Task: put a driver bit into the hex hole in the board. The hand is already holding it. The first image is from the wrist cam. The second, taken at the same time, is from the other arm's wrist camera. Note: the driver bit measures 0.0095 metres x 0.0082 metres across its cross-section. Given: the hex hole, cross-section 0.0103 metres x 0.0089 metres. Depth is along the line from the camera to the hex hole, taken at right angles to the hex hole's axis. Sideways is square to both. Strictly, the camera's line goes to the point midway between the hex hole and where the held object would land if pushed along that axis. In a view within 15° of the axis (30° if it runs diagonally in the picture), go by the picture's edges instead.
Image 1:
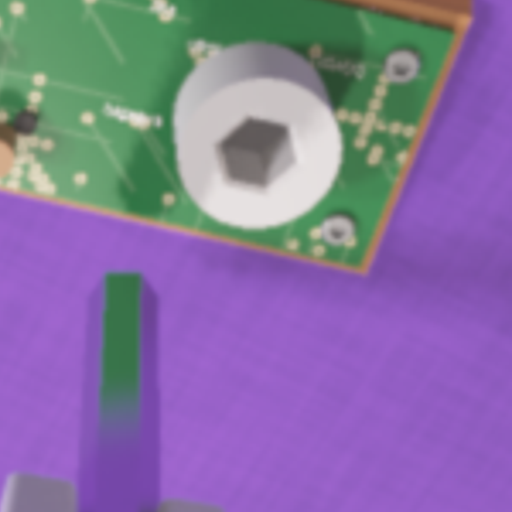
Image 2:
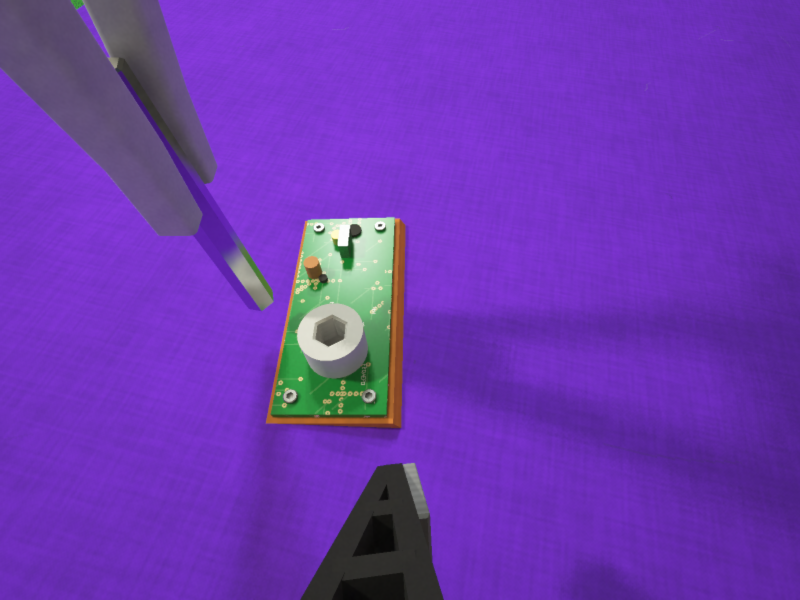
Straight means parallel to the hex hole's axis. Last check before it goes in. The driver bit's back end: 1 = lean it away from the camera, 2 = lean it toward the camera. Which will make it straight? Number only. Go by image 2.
2
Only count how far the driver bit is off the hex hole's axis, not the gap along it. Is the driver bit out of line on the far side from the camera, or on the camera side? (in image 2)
On the far side from the camera, 21.4 mm.
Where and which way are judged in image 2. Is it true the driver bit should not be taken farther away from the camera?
Yes
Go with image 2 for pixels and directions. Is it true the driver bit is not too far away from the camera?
No
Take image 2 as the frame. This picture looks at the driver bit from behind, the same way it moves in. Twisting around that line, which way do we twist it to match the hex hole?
Clockwise.
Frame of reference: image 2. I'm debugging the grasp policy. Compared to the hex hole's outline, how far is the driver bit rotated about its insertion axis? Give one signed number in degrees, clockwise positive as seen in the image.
-16°
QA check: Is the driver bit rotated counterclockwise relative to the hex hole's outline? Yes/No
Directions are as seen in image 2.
Yes
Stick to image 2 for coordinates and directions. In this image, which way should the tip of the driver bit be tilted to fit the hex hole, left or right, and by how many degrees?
Left, 4 degrees
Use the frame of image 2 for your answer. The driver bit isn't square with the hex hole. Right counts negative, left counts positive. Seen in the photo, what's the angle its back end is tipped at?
4°
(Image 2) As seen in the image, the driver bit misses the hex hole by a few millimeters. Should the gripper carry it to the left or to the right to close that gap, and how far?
To the right, 15.1 mm
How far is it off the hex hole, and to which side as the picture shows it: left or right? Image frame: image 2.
15.1 mm to the left
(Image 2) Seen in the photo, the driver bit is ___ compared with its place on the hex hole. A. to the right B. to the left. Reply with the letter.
B
